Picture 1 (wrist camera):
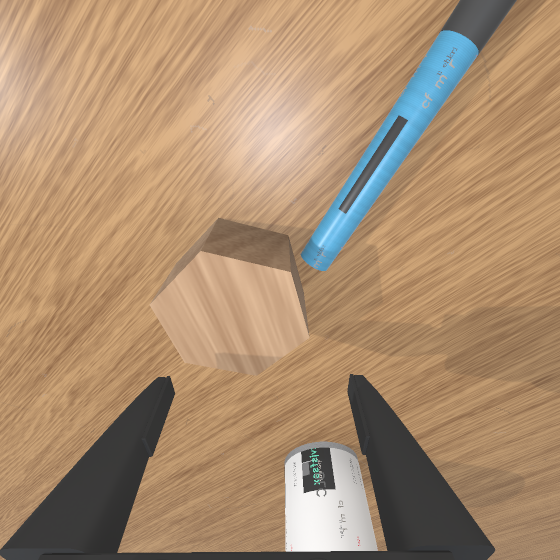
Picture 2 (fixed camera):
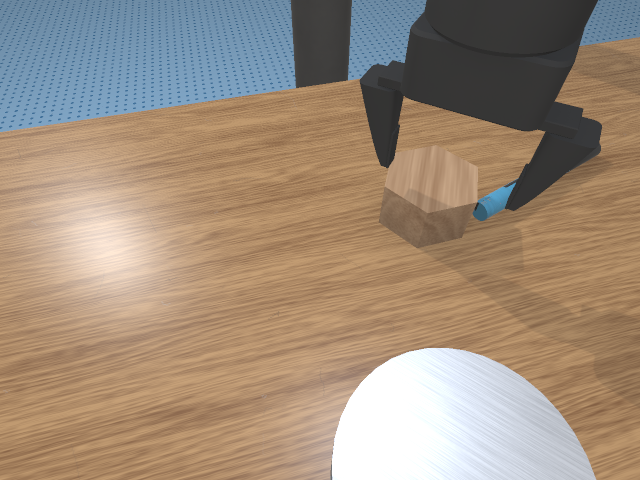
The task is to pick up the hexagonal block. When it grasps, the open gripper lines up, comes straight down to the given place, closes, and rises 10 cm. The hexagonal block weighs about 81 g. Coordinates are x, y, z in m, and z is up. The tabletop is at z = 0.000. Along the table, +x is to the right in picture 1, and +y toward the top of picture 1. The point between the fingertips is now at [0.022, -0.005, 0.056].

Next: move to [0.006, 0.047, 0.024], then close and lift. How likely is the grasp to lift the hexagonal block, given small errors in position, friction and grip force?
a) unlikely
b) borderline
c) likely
b
